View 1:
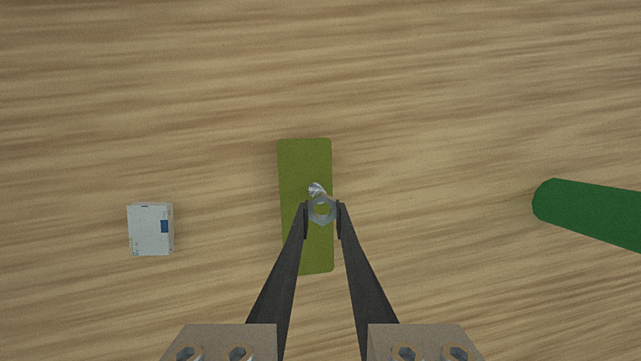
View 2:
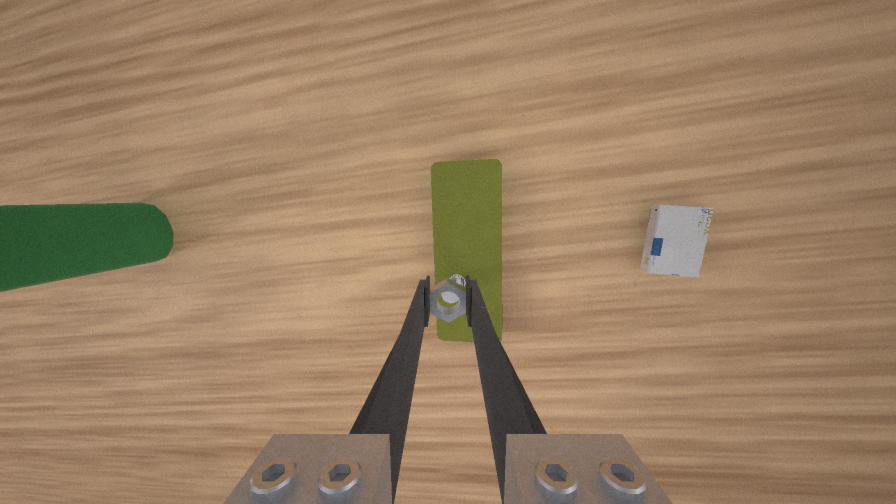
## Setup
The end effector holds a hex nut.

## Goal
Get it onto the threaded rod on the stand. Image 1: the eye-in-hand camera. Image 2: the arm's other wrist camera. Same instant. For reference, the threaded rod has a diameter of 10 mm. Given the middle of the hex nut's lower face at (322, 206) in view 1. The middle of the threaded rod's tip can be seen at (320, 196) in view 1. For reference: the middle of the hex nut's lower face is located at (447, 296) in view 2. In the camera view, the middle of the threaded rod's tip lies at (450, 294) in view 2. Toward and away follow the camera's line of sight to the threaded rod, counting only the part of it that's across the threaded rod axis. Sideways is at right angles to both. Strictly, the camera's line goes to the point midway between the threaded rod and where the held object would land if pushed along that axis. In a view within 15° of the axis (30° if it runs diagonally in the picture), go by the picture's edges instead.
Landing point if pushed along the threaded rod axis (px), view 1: (318, 201)
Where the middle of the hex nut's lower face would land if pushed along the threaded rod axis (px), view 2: (452, 289)
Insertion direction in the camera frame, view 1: [-0.17, -0.18, 0.97]
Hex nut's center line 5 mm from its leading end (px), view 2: (447, 300)
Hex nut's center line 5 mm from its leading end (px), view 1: (322, 208)

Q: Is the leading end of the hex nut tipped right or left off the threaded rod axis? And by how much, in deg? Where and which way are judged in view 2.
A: 9.0° left
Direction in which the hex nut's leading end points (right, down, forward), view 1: [0.00, -0.18, 0.98]

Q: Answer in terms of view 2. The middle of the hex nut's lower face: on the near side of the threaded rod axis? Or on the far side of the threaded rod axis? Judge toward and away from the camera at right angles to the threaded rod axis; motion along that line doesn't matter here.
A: Near side
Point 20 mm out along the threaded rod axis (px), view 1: (326, 205)
